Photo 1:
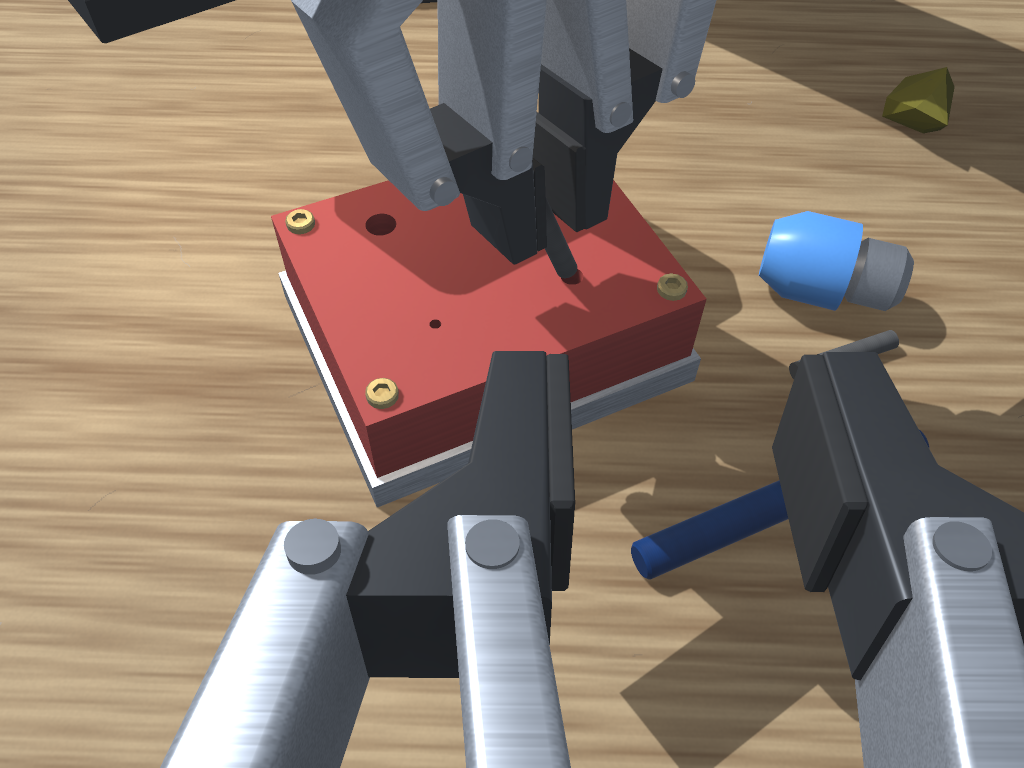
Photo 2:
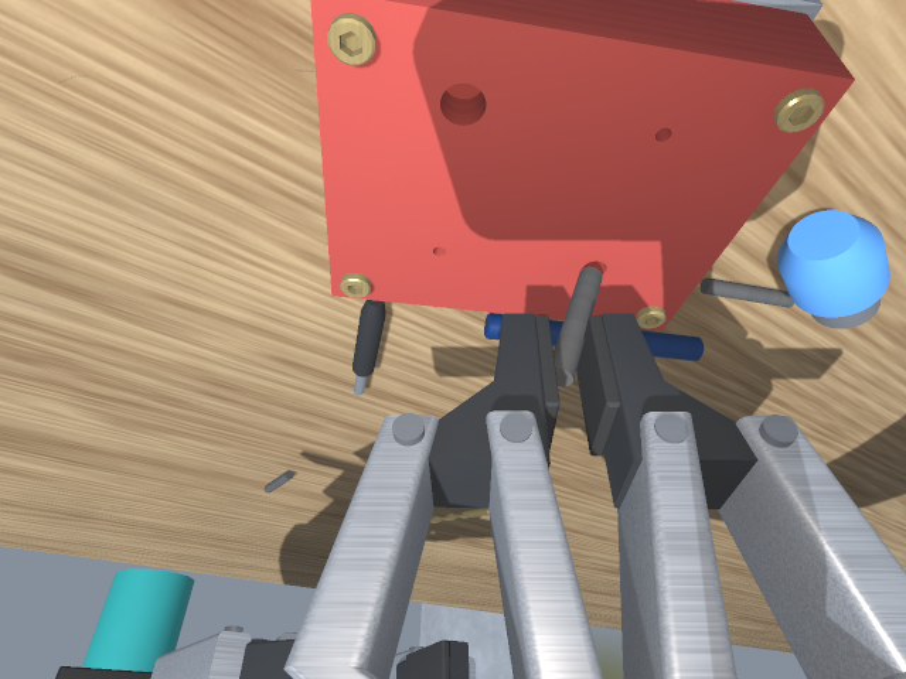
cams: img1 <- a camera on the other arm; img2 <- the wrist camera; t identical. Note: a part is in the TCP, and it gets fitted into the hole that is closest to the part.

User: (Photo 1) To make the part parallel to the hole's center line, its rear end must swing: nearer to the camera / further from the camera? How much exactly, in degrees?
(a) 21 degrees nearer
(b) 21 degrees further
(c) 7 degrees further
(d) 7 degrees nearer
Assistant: c
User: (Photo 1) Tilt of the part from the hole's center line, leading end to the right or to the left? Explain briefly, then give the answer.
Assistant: Leading end at (567, 269)
10 mm back along its center line: (553, 241)
If it were straight, that would be at (569, 236)
The difference has a component of 15.7 px to the left
At about 4.77 px/mm, that's 15.7 / 4.77 = 3.3 mm
Its rear end leans asin(3.3 / 10) = 19° that way, so its leading end points to the right
Final answer: right
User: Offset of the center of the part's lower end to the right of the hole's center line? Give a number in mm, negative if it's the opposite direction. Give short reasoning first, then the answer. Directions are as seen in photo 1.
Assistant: Leading end at (567, 269), hole at (571, 276)
Gap along the axis ≈ 2.3 mm
Pushed straight in, it lands at (566, 276)
Its miss has a component of 5.4 px to the left
Scale that way ≈ 4.54 px/mm
Offset = 5.4 / 4.54 = 1.2 mm
Final answer: -1.2
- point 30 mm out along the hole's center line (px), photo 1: (581, 171)
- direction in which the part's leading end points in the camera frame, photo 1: [0.33, 0.48, 0.81]
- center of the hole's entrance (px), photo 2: (594, 269)
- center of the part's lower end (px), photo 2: (590, 276)
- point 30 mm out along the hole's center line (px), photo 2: (615, 396)
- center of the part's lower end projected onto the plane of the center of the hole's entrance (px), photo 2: (589, 267)
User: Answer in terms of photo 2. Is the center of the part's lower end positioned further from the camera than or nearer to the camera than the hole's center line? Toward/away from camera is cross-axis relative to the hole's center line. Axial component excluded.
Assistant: nearer
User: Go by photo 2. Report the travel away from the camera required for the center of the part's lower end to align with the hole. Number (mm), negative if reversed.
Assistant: 0.8
